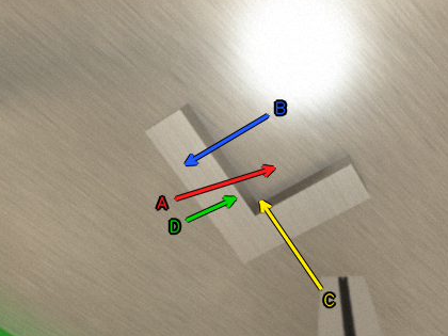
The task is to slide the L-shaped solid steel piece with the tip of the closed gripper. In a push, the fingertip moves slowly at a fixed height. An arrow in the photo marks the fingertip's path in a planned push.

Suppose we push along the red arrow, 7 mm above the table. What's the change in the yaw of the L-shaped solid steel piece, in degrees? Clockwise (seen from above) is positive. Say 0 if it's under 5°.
32
